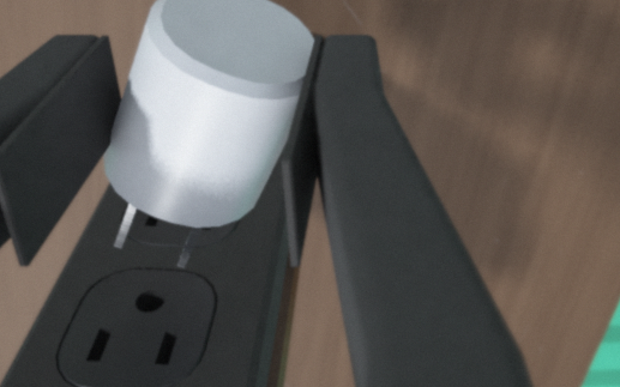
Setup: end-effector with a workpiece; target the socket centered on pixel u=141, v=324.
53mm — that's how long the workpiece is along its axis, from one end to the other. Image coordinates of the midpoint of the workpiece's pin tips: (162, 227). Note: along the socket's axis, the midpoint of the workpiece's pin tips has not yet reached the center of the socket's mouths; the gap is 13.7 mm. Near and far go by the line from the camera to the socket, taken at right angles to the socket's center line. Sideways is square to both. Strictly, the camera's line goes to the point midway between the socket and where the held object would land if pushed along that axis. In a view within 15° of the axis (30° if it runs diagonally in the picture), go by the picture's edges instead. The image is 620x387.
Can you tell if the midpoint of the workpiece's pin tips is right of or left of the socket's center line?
Right

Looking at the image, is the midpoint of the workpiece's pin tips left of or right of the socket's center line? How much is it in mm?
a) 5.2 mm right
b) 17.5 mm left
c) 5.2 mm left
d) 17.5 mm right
a

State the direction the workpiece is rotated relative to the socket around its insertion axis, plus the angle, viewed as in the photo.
clockwise, 1.9°

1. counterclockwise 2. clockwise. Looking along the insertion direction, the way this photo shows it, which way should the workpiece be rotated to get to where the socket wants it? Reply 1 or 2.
1

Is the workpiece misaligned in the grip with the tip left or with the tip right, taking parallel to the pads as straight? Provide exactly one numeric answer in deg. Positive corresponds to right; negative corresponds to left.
-25.2

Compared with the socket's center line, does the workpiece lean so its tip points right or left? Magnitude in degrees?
16.0° left

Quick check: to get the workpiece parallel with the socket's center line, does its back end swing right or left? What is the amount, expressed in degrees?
16.0° left

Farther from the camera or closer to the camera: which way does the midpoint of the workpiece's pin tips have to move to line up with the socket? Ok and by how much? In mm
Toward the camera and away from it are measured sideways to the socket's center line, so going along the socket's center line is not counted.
12.0 mm closer

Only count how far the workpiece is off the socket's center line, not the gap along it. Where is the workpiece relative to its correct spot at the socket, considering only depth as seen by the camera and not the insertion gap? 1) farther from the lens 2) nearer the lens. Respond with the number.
1

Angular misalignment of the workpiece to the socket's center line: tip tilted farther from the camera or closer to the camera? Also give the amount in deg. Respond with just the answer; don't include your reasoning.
10.7° farther

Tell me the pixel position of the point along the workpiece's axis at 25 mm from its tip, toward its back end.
(196, 143)

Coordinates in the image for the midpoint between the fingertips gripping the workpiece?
(218, 79)

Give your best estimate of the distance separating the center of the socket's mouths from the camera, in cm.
16.0 cm

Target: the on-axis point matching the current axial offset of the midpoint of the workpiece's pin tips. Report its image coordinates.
(137, 274)

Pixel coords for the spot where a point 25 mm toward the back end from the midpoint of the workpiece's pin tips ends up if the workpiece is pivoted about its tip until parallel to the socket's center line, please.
(156, 128)
